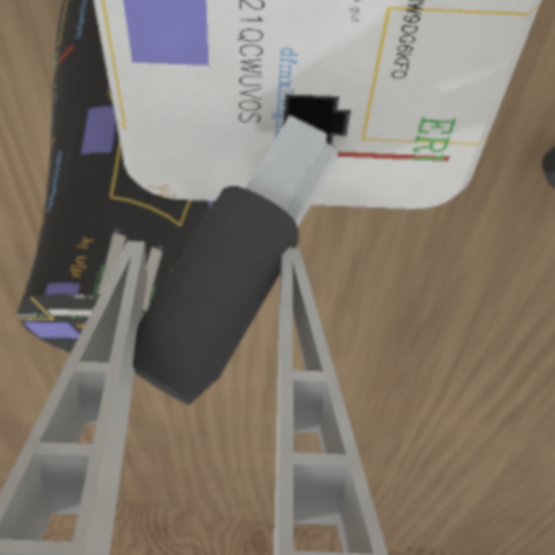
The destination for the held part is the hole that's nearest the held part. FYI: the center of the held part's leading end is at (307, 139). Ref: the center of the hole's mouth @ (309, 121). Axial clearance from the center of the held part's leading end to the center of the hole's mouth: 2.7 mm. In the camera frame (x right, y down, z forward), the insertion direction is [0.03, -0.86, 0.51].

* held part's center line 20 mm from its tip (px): (247, 240)
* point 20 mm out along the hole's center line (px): (308, 225)
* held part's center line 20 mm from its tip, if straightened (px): (306, 244)
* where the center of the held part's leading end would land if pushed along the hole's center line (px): (308, 126)

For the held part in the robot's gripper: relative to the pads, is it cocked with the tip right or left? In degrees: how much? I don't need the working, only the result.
28° right

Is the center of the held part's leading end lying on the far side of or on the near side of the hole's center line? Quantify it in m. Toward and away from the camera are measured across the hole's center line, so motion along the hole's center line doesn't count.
0.0014 m to the far side

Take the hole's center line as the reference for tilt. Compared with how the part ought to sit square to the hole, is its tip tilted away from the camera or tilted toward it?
Toward it

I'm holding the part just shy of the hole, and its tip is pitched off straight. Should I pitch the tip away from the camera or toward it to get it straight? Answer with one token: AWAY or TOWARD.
AWAY

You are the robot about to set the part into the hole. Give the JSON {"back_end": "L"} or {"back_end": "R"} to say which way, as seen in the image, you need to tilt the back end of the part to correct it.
{"back_end": "R"}

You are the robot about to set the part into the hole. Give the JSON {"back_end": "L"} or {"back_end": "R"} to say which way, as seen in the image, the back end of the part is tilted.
{"back_end": "L"}
